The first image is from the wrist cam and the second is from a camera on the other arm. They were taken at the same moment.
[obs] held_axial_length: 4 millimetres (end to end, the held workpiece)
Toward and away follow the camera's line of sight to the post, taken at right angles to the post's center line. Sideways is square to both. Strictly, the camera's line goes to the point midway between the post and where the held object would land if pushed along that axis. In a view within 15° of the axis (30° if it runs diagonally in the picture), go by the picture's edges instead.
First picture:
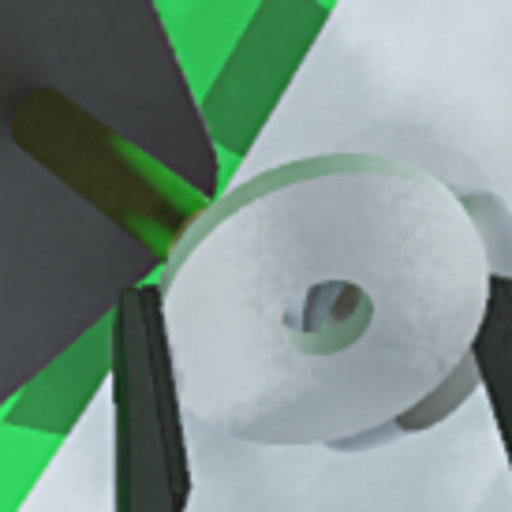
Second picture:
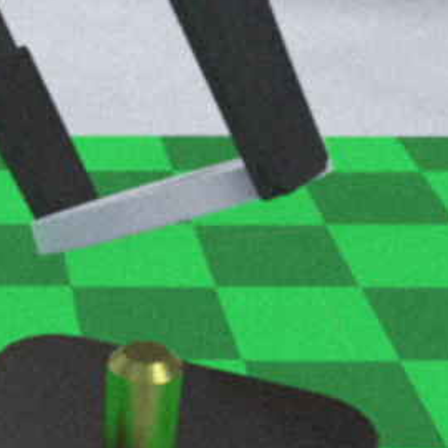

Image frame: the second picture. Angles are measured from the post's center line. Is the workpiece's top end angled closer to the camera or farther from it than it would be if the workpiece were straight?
It's angled farther from the camera.
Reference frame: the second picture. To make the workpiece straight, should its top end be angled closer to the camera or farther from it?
It should be angled closer to the camera.
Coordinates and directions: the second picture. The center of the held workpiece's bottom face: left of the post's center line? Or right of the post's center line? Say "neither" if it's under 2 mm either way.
right
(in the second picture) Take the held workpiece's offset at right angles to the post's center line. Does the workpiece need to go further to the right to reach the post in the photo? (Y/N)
N
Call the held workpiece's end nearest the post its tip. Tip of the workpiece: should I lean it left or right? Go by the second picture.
Left.
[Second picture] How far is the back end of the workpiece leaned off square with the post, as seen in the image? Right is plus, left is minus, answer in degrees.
-20.9°
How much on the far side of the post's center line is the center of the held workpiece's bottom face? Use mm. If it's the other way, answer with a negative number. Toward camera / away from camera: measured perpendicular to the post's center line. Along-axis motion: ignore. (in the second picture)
3.6
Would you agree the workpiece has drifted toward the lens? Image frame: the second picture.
No
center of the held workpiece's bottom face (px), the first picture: (318,296)
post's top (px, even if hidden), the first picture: (208,248)
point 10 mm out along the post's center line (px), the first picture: (263,290)
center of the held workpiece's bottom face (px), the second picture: (183,212)
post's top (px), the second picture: (146,352)
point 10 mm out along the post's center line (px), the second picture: (152,284)
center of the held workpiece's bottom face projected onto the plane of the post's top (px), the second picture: (172,341)
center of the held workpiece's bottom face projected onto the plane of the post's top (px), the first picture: (211,216)
